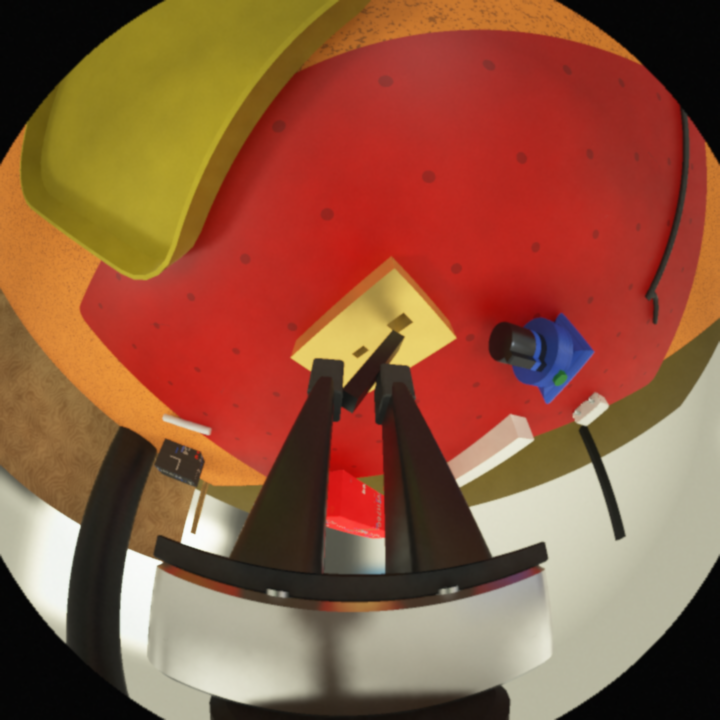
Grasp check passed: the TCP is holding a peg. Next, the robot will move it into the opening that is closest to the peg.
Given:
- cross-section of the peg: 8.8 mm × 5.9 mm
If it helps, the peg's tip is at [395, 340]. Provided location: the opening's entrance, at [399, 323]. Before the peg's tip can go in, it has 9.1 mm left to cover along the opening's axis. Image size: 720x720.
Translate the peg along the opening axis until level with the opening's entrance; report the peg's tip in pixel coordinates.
[393, 328]
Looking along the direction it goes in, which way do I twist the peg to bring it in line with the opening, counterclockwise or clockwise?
Twist it 32° clockwise.
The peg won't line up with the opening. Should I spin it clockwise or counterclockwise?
Spin it 32° clockwise.
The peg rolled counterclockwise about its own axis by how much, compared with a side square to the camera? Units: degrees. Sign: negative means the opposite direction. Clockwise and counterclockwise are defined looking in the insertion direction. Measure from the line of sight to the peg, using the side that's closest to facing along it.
12
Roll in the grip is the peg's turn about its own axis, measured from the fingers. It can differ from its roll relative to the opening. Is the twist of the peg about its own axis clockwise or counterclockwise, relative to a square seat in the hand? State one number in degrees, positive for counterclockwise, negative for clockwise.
-7
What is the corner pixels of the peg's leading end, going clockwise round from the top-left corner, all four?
[392, 329], [405, 336], [398, 351], [386, 344]
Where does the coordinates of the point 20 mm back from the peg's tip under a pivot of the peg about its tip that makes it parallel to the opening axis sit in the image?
[400, 375]
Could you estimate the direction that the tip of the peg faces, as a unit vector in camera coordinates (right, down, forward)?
[0.49, -0.55, 0.67]
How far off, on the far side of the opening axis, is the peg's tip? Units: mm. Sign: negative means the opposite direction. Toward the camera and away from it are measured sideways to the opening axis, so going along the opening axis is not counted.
1.9
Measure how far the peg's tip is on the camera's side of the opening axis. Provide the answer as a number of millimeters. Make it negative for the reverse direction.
-1.9
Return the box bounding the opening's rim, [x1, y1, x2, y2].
[386, 312, 413, 334]
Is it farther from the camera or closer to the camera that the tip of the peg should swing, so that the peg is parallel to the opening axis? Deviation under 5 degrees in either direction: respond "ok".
Closer
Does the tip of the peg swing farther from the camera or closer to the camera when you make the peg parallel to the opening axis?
Closer
